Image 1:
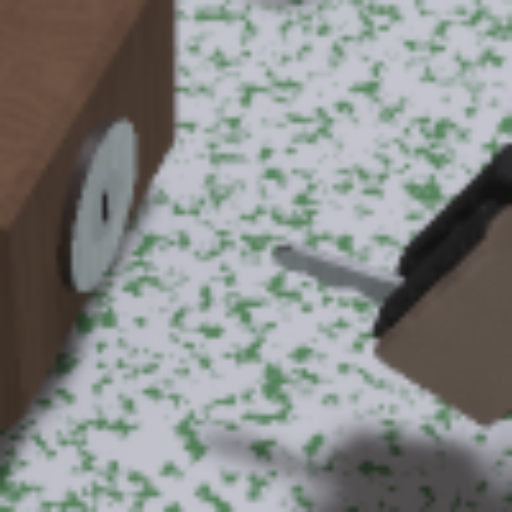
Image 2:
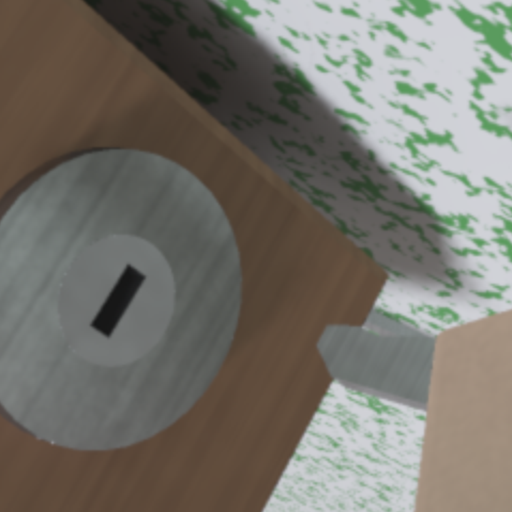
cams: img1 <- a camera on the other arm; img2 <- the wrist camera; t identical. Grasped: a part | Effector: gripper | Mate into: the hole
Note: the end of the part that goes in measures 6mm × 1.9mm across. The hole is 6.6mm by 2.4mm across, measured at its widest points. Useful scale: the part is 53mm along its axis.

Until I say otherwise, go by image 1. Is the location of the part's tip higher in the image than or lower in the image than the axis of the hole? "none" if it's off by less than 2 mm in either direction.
none
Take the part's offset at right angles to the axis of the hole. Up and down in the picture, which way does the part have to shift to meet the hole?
Up
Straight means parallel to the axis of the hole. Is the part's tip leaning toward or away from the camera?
It's leaning away from the camera.
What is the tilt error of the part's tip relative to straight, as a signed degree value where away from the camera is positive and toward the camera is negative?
+4°
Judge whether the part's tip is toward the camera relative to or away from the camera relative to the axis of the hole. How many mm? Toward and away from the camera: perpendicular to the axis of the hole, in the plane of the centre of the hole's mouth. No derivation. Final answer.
0.4 mm away
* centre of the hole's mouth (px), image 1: (105, 206)
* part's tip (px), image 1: (275, 254)
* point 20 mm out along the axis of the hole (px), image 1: (228, 237)
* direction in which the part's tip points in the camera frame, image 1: [-0.87, -0.29, 0.39]
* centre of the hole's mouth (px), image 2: (118, 300)
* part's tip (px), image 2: (328, 340)
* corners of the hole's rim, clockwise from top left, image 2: (127, 262), (146, 276), (108, 338), (89, 325)
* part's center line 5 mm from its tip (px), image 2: (375, 353)
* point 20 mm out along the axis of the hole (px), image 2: (260, 333)
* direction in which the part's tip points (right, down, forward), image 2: [-0.82, -0.16, 0.55]
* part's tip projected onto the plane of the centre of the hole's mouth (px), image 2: (124, 294)
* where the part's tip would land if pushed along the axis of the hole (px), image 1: (104, 211)
